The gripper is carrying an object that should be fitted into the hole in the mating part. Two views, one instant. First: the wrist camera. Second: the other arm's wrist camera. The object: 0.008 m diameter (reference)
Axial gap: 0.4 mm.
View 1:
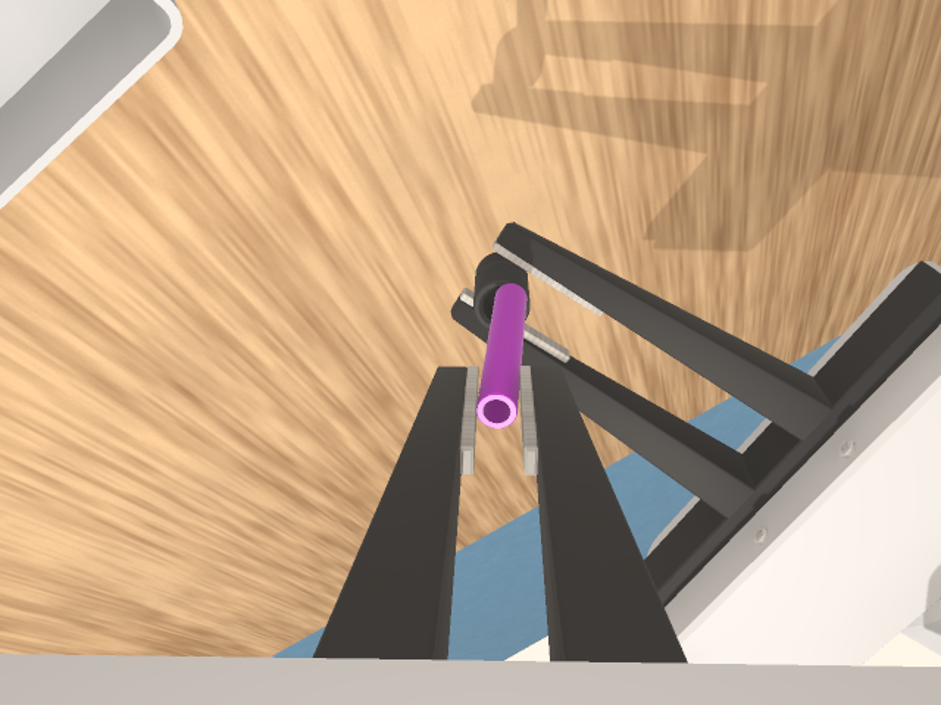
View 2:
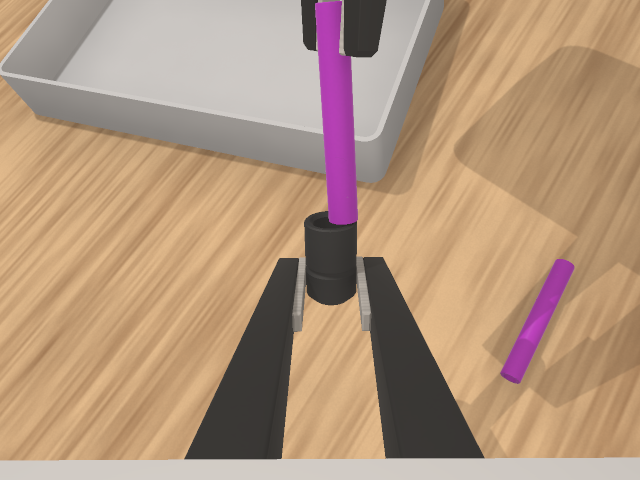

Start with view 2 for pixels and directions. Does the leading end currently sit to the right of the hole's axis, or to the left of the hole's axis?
right

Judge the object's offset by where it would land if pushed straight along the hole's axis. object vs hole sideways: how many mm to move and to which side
3.5 mm, left

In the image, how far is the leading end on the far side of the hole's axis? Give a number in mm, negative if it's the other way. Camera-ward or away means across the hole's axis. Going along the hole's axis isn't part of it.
-0.5

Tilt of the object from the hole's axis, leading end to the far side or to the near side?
near side

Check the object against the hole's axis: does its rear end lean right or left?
left

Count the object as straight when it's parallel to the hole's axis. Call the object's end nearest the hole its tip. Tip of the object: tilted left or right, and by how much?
Right by 3°
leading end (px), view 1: (511, 298)
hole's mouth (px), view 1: (501, 307)
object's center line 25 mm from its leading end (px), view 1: (505, 342)
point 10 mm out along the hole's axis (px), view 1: (501, 323)
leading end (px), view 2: (343, 219)
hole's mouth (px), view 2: (330, 220)
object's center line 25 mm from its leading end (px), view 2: (338, 127)
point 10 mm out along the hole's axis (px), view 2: (330, 185)
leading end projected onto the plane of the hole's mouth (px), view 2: (343, 220)
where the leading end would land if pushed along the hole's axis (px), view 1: (510, 297)
